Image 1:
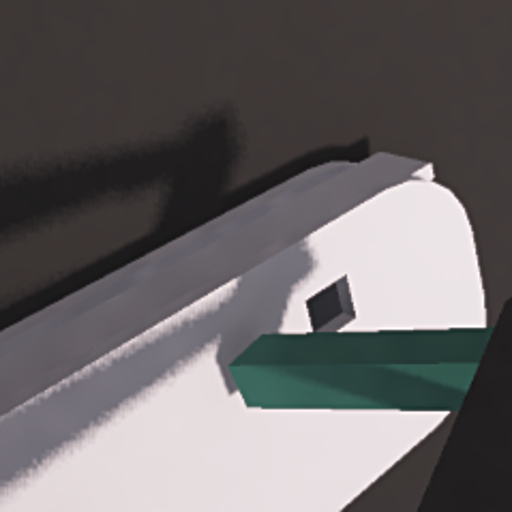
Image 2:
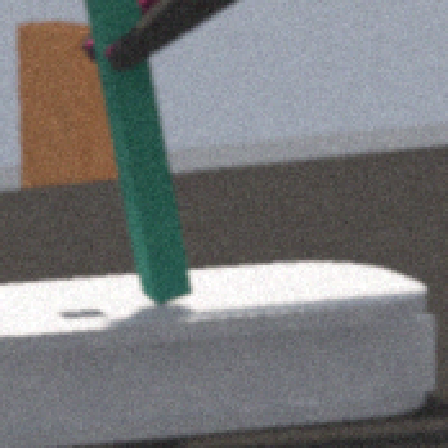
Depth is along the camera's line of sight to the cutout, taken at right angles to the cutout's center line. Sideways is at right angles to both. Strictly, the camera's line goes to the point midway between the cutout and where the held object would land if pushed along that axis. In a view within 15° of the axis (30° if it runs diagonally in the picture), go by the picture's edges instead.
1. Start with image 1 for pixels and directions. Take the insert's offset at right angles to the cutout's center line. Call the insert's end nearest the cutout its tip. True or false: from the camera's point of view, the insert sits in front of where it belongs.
True

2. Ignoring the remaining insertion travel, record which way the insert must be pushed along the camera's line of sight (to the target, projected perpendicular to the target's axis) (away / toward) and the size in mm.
Away, 11.1 mm

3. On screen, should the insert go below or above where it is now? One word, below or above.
above

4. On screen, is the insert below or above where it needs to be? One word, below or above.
below

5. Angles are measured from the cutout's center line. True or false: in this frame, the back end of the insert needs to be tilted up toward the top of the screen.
False

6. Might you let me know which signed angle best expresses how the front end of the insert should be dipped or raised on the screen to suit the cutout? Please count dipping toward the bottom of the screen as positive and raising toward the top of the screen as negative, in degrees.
-16°
